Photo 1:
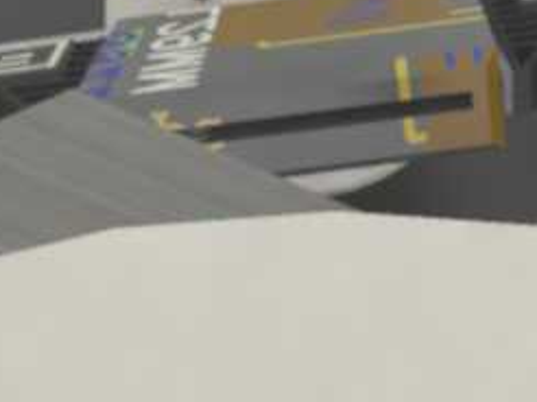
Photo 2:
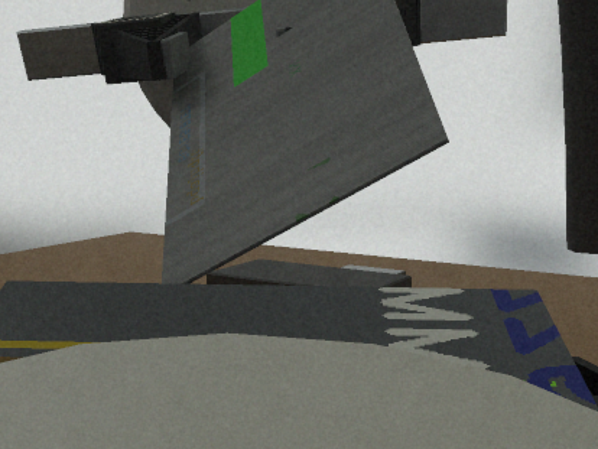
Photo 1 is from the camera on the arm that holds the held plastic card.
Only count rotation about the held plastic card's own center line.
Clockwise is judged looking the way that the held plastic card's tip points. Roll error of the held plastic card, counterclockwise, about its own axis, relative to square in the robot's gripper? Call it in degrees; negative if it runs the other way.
-25

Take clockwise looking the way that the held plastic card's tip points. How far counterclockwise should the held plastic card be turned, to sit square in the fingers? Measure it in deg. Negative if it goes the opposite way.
25
